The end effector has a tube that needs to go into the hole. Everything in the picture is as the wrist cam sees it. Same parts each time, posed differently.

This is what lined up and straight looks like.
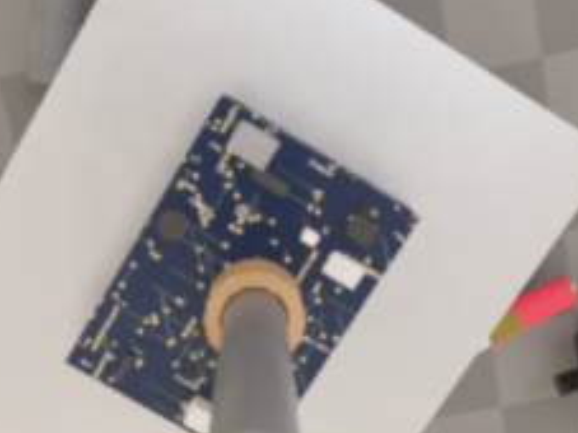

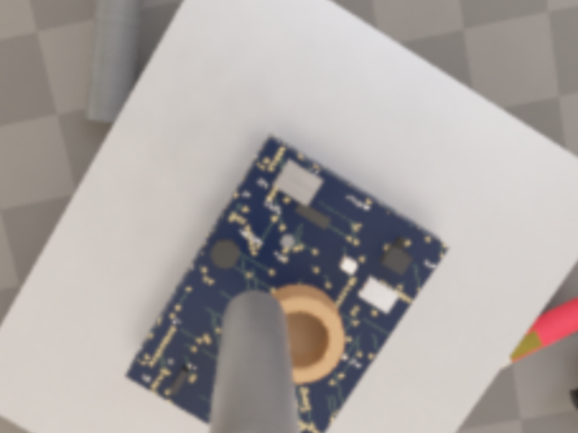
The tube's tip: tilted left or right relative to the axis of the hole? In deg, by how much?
1° left
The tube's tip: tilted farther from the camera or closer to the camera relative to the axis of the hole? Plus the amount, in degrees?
1° closer
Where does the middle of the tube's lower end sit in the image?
x=254, y=321
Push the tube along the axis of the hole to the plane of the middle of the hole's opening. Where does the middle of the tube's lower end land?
x=256, y=298
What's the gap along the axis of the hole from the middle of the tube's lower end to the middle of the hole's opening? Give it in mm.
23.2 mm

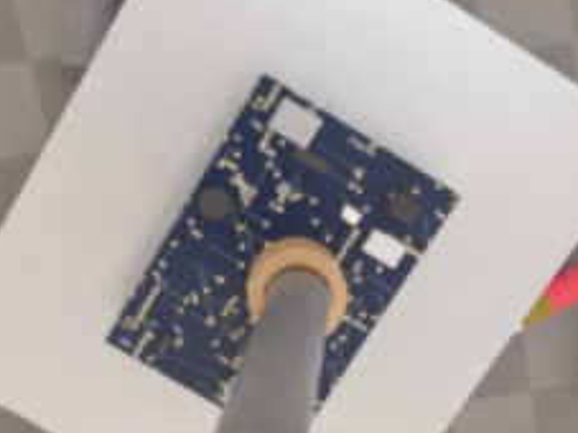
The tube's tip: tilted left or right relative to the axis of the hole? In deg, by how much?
8° right
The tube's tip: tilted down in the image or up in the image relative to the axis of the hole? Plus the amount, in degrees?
4° up
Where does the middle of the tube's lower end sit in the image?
x=298, y=301
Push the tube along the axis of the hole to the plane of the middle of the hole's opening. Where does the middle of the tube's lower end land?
x=298, y=297
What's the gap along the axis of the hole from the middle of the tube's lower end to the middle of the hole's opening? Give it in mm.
Unclear when looking along the axis: roughly 0 to 11 mm. A look from the side would help.

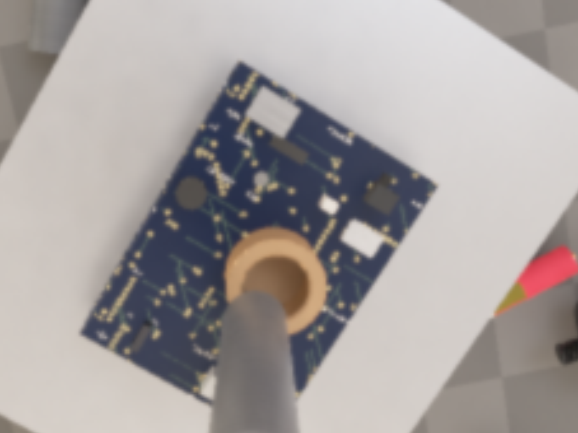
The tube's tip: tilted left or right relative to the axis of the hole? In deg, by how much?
2° right
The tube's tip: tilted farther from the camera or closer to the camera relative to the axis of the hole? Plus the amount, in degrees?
1° farther
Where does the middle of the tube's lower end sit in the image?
x=254, y=321
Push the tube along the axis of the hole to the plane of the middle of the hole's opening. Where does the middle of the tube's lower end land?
x=254, y=319
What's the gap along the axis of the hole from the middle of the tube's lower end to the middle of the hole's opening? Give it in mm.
1.4 mm

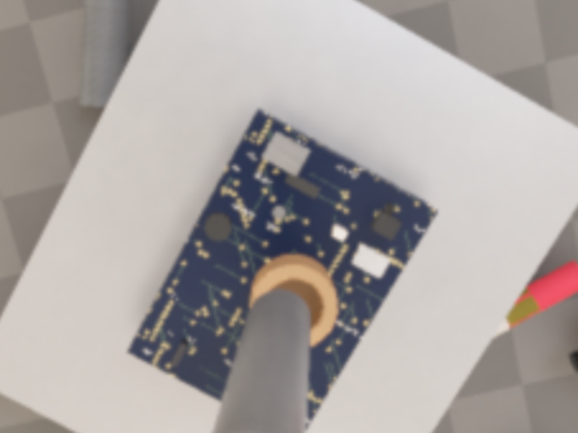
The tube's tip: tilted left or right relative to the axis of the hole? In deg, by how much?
3° right
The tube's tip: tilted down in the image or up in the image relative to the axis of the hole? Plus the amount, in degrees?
1° up
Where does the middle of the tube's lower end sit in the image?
x=279, y=320
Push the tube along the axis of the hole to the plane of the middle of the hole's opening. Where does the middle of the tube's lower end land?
x=279, y=291
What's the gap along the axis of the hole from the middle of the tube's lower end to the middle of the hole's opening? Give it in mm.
Unclear when looking along the axis: roughly 13 to 39 mm. A look from the side would help.

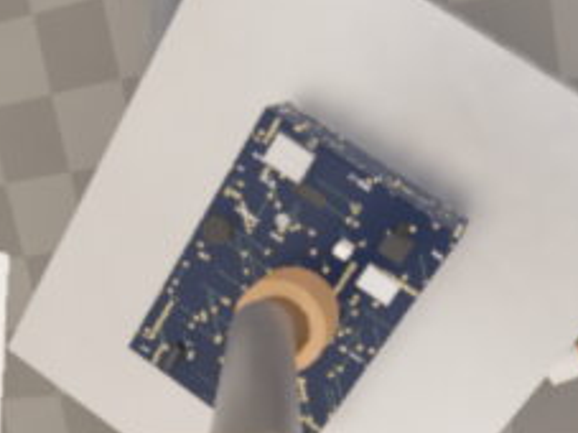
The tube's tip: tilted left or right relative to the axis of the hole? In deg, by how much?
17° left
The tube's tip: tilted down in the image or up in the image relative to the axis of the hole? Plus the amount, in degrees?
4° down
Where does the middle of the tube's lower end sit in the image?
x=261, y=330
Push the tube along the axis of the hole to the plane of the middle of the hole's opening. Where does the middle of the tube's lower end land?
x=272, y=320
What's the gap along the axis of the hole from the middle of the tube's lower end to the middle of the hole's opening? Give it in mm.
8.6 mm
